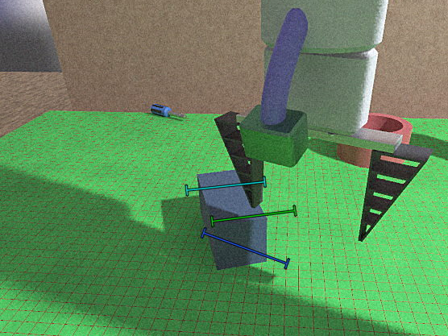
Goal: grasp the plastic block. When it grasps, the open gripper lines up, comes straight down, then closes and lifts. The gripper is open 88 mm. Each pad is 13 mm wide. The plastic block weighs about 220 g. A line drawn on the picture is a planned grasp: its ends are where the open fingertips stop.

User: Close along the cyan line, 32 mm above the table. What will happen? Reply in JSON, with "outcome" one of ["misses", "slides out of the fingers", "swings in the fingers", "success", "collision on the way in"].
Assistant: {"outcome": "success"}
